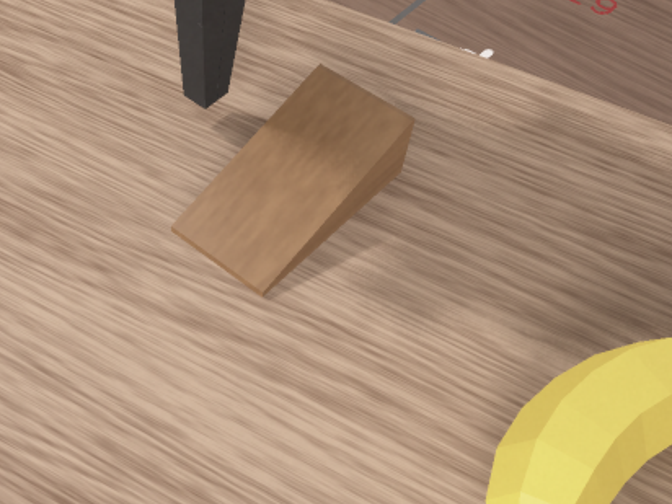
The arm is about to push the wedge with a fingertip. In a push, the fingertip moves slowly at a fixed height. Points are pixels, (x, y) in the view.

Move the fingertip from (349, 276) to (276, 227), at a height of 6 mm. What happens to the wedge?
It slides, and turns clockwise by about 25° (seen from above).
